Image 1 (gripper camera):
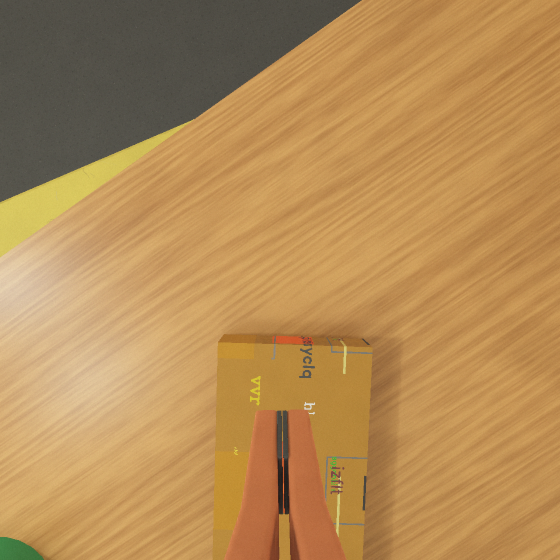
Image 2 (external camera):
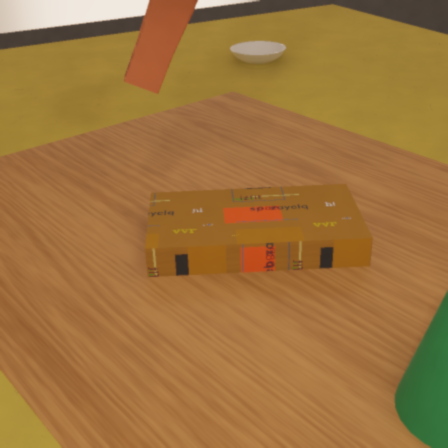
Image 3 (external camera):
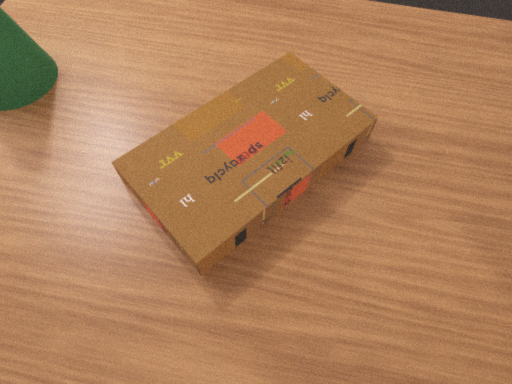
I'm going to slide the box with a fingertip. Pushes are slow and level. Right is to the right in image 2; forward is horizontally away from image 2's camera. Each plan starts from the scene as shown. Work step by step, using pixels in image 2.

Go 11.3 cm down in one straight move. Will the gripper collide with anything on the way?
Path of the gripper's tip: (141, 84) to (154, 234)
Height above the table: 12.7 cm to 1.4 cm
After 10.0 cm, a finger hits the box at (168, 221).
Answer: Yes.

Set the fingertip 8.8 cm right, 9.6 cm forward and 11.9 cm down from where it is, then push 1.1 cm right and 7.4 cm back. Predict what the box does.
Center of mass: (253, 227)
Path: (266, 183) to (285, 223)
Looking along the push, its line passes 2.6 cm left of the center of mass.
Pushing on the left turns it clockwise.
Answer: It slides, and turns clockwise by about 20° (seen from above).

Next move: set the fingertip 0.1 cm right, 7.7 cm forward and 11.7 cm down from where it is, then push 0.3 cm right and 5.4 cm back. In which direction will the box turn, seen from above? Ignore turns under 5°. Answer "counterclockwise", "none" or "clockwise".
Center of mass: (253, 227)
Path: (164, 193) to (162, 223)
Looking along the push, its line passes 7.0 cm right of the center of mass.
Pushing on the right turns it counterclockwise.
Answer: counterclockwise

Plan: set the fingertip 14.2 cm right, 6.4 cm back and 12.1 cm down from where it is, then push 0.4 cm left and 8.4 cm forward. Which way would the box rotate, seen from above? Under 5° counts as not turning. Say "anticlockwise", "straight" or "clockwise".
Center of mass: (253, 227)
Path: (362, 289) to (337, 226)
Looking along the push, its line passes 6.4 cm right of the center of mass.
Pushing on the right turns it counterclockwise.
Answer: anticlockwise

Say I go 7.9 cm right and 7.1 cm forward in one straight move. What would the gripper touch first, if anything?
Path of the gripper's tip: (141, 84) to (257, 53)
Height above the table: 12.7 cm to 12.7 cm
Nothing is in the way.
Answer: Nothing
